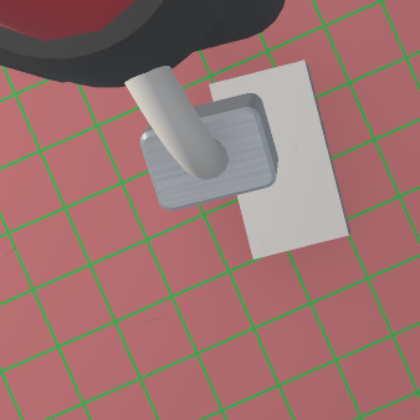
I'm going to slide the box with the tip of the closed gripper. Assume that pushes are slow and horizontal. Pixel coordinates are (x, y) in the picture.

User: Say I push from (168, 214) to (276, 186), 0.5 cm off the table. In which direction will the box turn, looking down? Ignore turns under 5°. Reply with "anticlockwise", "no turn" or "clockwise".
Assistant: anticlockwise
